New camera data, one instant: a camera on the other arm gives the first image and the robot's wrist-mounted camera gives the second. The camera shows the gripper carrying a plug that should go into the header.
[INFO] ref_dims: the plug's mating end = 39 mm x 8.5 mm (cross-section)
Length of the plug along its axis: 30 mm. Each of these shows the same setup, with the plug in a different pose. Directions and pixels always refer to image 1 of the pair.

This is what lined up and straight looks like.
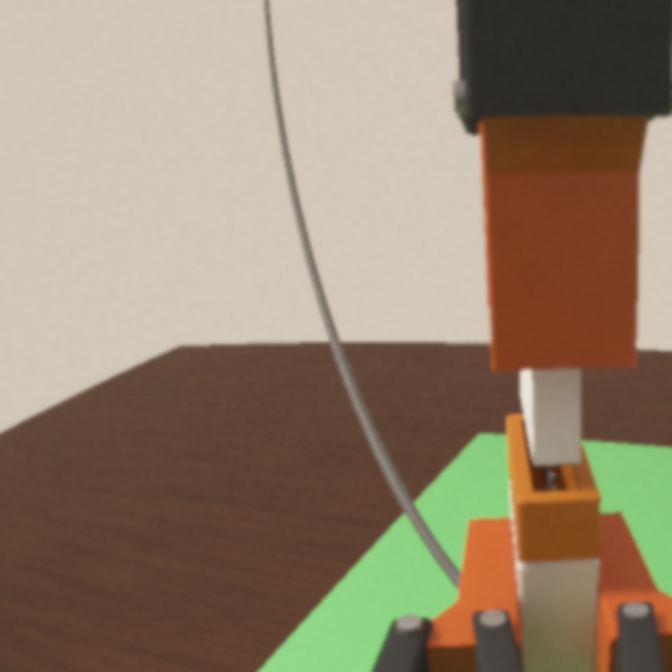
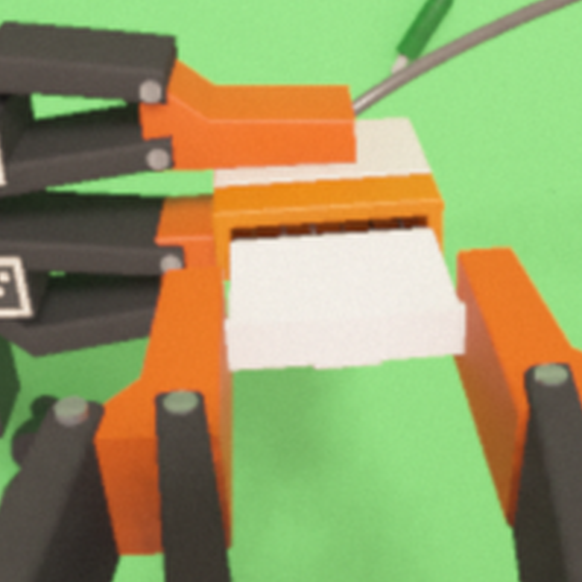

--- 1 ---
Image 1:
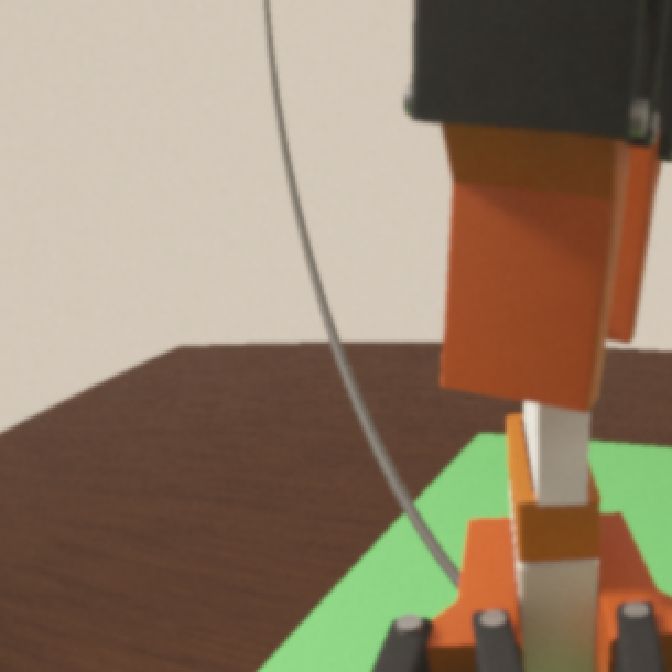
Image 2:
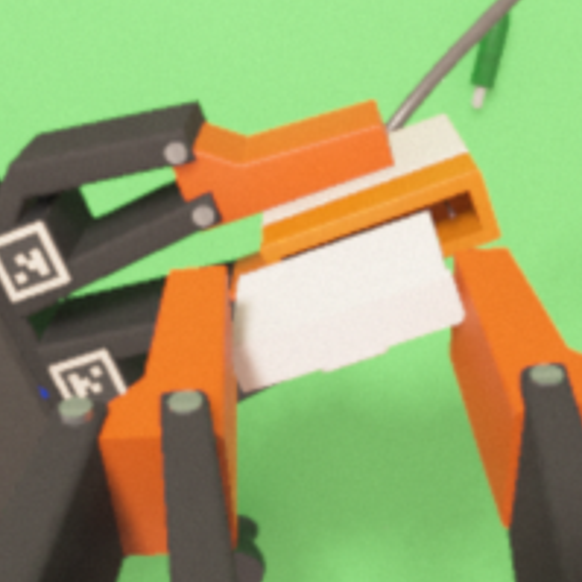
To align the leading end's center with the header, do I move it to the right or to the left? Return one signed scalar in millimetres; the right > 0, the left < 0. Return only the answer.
-1
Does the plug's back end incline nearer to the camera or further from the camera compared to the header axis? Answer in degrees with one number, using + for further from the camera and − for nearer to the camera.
-2
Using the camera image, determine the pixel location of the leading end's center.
[552, 458]
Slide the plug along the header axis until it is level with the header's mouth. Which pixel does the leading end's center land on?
[552, 467]
